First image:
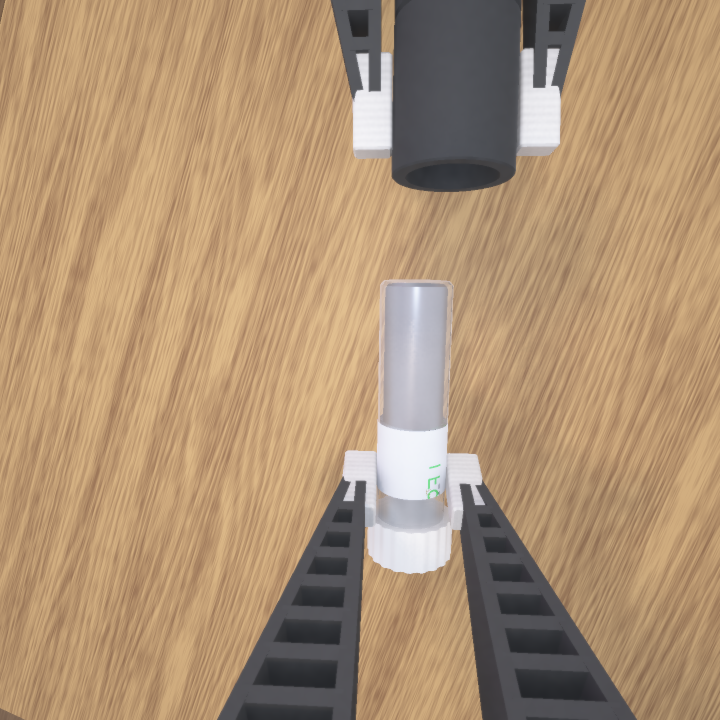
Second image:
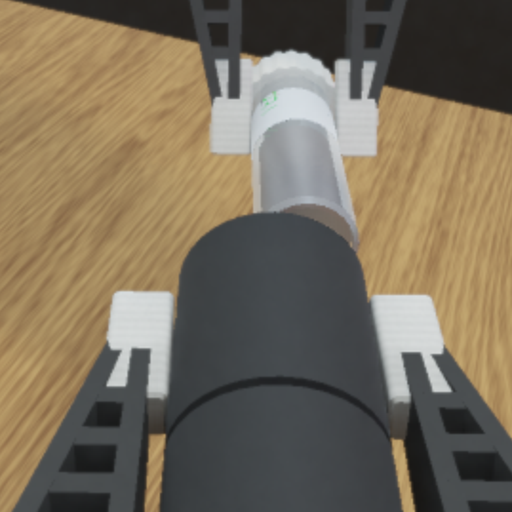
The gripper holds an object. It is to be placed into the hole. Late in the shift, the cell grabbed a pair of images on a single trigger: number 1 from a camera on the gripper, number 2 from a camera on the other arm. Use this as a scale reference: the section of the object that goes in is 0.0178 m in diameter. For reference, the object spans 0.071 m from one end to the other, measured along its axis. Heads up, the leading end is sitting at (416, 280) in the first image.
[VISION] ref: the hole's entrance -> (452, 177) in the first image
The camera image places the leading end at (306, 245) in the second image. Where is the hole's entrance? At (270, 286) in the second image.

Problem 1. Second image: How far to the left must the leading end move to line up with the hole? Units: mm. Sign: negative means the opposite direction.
6
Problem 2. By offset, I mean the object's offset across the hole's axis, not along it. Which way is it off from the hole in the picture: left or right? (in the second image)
Right
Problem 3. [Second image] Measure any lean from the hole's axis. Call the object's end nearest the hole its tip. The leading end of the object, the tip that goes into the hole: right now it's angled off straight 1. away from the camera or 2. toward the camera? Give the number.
2
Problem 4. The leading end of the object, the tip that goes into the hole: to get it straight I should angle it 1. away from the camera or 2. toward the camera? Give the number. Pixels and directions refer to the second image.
1
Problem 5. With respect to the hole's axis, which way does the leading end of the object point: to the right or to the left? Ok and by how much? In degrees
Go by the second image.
1 degree right
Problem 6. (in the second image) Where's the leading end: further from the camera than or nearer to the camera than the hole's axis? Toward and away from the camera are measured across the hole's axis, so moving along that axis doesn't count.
Further
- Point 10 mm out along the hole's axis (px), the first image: (451, 223)
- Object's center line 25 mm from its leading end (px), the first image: (413, 381)
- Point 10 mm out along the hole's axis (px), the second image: (269, 245)
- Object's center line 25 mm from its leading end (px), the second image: (299, 181)
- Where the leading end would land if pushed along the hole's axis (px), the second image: (314, 334)
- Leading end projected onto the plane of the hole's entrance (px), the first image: (418, 187)
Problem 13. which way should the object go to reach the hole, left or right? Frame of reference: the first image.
right
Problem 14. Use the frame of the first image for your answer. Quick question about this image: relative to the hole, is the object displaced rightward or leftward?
It's displaced leftward.
